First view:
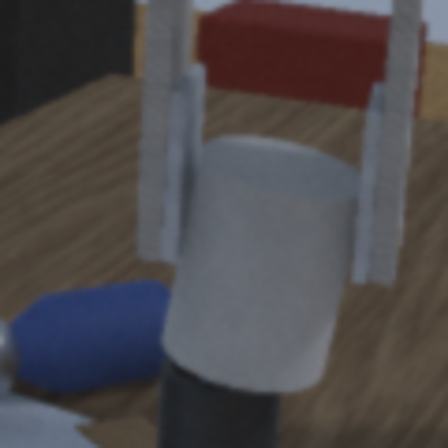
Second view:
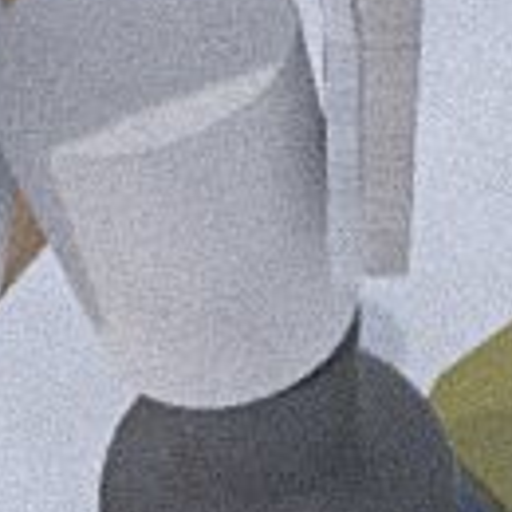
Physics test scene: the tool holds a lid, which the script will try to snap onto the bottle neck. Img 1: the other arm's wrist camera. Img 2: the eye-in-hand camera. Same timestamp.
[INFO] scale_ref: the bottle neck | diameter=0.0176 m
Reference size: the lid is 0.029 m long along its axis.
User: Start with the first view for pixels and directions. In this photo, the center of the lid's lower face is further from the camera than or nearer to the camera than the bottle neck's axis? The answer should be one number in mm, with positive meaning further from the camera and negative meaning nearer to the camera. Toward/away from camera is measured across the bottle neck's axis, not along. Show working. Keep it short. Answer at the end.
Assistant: The first view: leading end at [242, 356], bottle neck at [222, 367]
The second view: leading end at [228, 299], bottle neck at [262, 314]
Let g be the gap along the axis, d the offset away from the first view's camera, and s the offset to the right in the first view
s ≈ 2.8 mm
In the first view it looks 1.7 mm out along the axis: 0.94 g + 0.33 d = 1.7
In the second view it looks 1.6 mm out along the axis: 0.59 g - 0.81 d - 0.02 s = 1.6
Solving: g = 2.0 mm, d = -0.6 mm
So: -0.6

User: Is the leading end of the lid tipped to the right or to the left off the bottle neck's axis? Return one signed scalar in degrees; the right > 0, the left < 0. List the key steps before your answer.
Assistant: Leading end at [242, 356]
20 mm back along its center line: [271, 227]
If it were straight, that would be at [251, 221]
The difference has a component of 20.4 px to the right
At about 7.21 px/mm, that's 20.4 / 7.21 = 2.8 mm
Its top leans asin(2.8 / 20) = 8° that way, so its leading end points to the left
So: -8

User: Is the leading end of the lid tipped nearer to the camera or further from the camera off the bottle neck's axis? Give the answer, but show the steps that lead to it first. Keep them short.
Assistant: If it were straight, the lid would be seen about 71° from end-on
It's seen about 67° from end-on
Its top leans 71 - 67 = 4° nearer to the camera, so its leading end points further from the camera
So: further

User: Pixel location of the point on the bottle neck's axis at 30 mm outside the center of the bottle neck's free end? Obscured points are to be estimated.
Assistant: [235, 162]

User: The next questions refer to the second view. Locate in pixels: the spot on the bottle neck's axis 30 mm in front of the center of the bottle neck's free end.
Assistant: [237, 63]

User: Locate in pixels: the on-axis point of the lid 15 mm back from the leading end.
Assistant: [185, 179]

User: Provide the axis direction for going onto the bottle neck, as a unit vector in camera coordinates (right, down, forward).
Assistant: [-0.01, 0.59, 0.81]

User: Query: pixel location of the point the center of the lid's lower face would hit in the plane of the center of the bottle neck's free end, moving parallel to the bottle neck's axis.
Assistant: [230, 313]

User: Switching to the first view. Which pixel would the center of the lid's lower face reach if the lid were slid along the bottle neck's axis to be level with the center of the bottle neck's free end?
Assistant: [241, 369]
